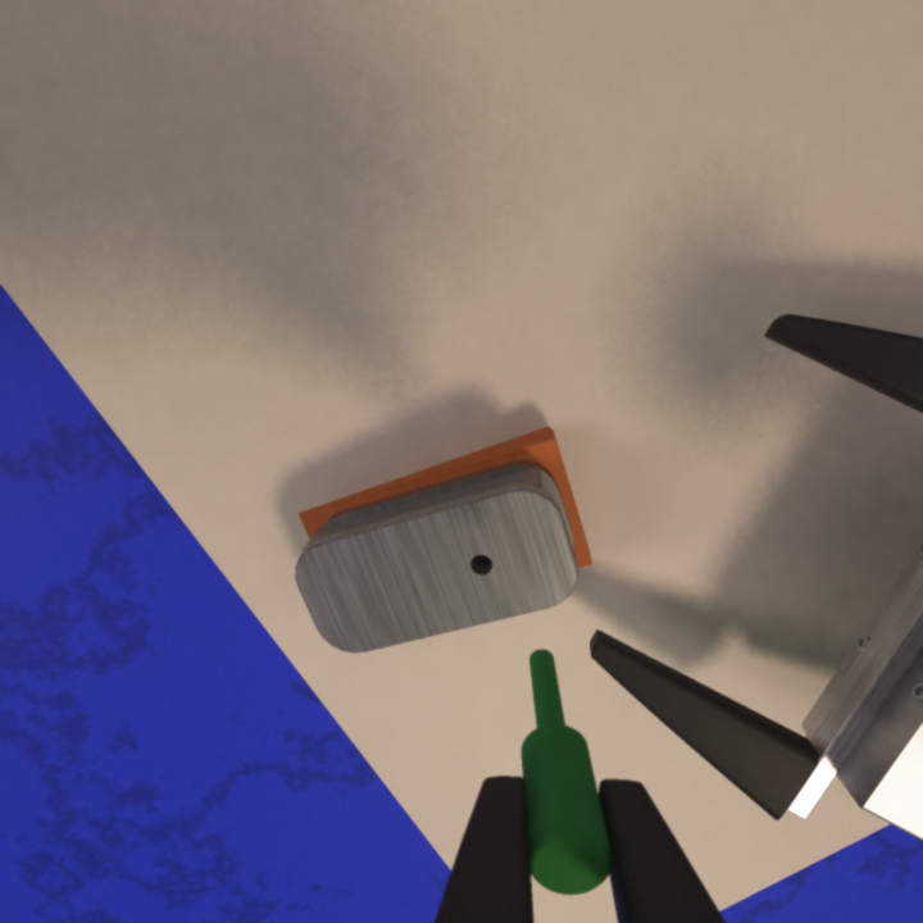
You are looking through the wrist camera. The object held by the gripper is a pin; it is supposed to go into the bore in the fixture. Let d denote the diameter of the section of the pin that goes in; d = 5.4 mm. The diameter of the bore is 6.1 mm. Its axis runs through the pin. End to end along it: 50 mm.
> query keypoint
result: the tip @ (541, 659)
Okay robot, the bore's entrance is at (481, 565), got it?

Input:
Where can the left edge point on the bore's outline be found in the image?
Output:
(470, 564)
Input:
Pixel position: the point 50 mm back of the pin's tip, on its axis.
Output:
(570, 863)
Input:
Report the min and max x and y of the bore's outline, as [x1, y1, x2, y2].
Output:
[470, 554, 492, 574]
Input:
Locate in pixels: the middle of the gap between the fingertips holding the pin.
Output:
(561, 793)
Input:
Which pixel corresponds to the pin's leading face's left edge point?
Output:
(529, 659)
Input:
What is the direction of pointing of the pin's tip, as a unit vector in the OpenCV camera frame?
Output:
[0.03, -0.30, 0.95]
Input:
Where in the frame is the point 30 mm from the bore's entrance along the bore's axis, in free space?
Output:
(472, 626)
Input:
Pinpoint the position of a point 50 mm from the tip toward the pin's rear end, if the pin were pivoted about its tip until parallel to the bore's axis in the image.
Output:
(549, 870)
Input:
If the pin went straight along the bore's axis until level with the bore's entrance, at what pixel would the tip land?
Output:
(538, 579)
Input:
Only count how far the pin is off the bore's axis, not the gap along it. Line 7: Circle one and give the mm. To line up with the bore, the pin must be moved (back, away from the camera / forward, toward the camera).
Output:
Forward, toward the camera, 3.1 mm
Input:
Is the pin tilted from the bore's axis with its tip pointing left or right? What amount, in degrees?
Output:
left, 3°
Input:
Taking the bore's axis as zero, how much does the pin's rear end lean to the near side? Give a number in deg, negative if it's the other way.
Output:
2
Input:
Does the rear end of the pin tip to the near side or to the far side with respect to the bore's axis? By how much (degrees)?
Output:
near side, 2°
